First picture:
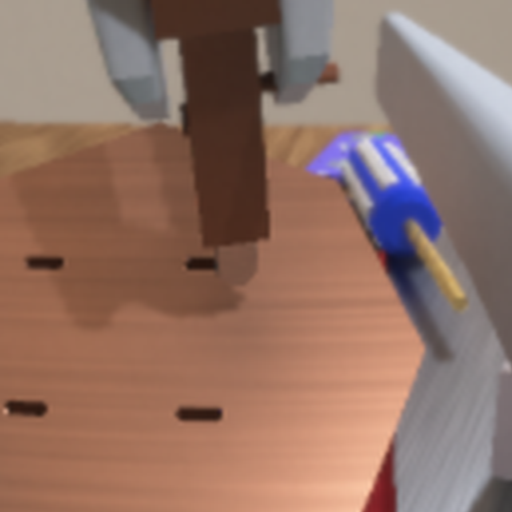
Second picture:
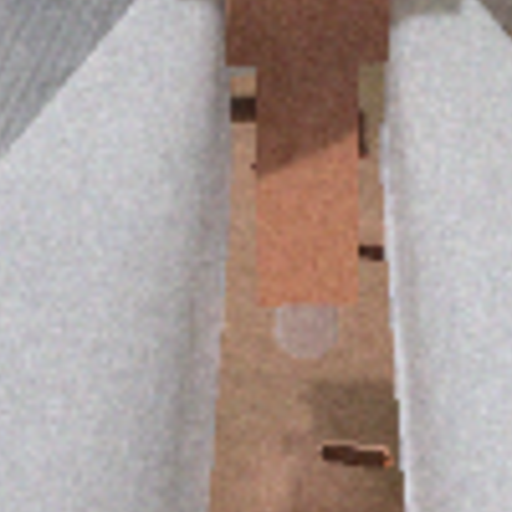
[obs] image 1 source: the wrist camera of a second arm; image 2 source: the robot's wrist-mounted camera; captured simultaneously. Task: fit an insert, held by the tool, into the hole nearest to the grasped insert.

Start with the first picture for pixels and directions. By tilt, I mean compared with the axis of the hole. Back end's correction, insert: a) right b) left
b

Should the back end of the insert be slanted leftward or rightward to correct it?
It should be slanted leftward.

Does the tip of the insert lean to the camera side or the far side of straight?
It leans to the camera side, by 7°.

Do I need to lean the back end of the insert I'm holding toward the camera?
Yes.

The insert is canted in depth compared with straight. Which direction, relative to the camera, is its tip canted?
Toward the camera

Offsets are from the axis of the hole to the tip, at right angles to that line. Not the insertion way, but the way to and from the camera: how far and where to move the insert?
5.4 mm farther from the camera

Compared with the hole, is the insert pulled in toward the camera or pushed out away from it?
Pulled in

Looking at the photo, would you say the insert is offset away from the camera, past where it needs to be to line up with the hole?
No

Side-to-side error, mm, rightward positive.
3.4 mm

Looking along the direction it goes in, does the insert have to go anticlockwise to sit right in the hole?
No

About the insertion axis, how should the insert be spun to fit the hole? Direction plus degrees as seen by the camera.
CW 9°
